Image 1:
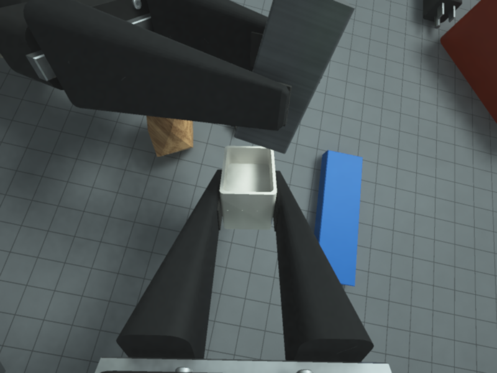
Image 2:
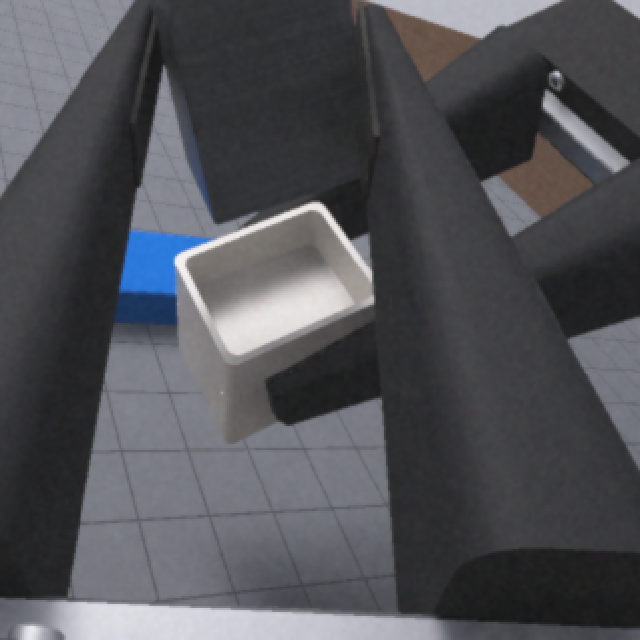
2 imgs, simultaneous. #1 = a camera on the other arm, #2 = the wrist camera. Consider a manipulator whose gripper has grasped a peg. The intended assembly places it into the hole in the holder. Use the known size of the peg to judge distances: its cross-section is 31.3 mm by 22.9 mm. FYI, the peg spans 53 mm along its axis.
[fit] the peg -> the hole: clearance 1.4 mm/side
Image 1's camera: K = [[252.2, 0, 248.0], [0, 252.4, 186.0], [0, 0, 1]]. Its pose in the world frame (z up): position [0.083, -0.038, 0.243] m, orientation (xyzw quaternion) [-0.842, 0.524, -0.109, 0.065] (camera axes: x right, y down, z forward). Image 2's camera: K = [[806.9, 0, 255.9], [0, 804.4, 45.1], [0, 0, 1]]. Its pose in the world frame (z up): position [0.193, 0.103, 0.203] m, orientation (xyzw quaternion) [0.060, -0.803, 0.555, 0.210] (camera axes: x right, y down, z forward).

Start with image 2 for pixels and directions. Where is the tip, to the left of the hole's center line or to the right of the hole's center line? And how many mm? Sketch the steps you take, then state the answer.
Tip at (275, 167), hole at (278, 276)
Gap along the axis ≈ 27.2 mm
Pushed straight in, it lands at (269, 251)
Its miss has a component of 11.2 px to the left
Scale that way ≈ 4.65 px/mm
Offset = 11.2 / 4.65 = 2.4 mm
Answer: left, 2.4 mm
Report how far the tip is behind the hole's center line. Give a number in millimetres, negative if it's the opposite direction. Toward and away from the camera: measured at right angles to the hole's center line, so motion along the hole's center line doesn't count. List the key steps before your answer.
Image 2: tip at (275, 167), hole at (278, 276)
Image 1: tip at (263, 127), hole at (248, 168)
Let g be the gap along the axis, d the offset away from image 2's camera, and s the offset to the right in image 2
s ≈ -2.4 mm
In image 2 it looks 20.6 mm out along the axis: 0.58 g + 0.82 d + 0.01 s = 20.6
In image 1 it looks 18.7 mm out along the axis: 0.72 g - 0.36 d - 0.59 s = 18.7
Solving: g = 27.0 mm, d = 6.0 mm
Answer: 6.0
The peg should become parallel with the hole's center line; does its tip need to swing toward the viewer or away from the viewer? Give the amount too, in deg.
away, 11 deg
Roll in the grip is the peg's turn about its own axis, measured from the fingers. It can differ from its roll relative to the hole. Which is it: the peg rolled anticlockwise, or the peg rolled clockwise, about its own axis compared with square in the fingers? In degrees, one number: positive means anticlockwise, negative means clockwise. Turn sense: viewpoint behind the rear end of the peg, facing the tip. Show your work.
Across its tip, its midline runs from (199, 191) to (347, 144)
Square in the fingers, that would run from (197, 175) to (354, 158)
So it's rolled about 19° anticlockwise
Answer: 19
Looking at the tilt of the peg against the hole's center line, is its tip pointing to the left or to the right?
right
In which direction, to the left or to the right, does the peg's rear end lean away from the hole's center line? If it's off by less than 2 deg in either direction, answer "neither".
left
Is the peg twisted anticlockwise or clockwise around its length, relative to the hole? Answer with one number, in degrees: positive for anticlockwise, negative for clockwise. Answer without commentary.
-8
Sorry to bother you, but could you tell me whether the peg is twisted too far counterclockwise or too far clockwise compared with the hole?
Clockwise
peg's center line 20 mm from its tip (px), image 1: (278, 86)
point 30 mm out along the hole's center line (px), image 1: (249, 120)
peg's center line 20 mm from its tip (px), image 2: (260, 80)
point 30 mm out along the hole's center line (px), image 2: (286, 181)
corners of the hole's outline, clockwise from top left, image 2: (180, 259), (317, 206), (378, 293), (231, 358)
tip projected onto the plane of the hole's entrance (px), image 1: (260, 169)
